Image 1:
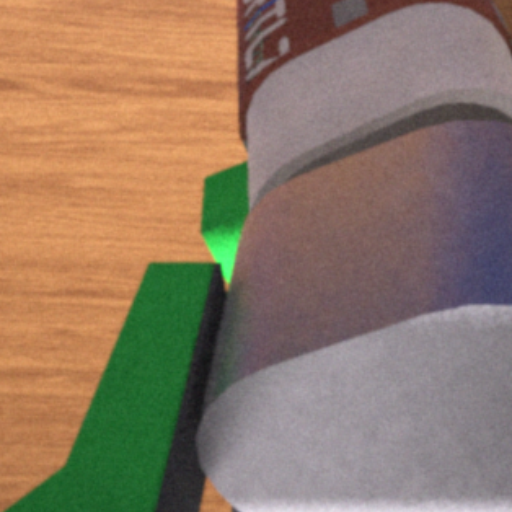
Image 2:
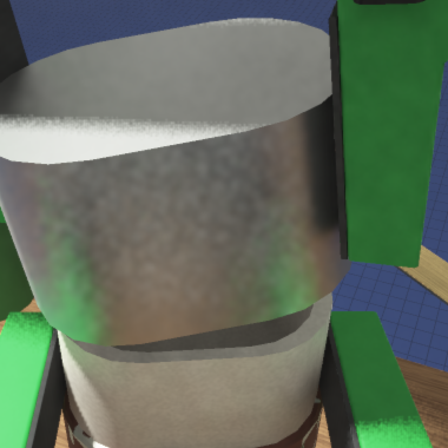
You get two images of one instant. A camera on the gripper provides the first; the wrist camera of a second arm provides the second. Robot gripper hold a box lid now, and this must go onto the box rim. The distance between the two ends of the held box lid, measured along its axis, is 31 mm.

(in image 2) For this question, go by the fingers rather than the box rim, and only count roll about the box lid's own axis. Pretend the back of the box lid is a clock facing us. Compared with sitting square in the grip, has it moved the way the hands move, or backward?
It has moved backward, 25°.

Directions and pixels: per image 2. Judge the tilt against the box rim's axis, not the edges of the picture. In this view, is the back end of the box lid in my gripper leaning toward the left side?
Yes

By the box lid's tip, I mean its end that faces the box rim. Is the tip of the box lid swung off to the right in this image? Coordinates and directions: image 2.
Yes.

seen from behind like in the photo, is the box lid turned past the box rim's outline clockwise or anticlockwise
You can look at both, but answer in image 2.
anticlockwise

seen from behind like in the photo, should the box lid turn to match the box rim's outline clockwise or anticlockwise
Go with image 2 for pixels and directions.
clockwise

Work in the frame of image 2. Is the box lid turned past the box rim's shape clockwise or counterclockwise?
counterclockwise

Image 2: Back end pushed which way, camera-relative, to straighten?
Toward the camera.

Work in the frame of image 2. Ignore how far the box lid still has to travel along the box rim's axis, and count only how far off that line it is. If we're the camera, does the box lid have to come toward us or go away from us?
away from us

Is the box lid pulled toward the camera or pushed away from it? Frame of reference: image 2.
pulled

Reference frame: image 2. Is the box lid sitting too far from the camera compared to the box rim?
No
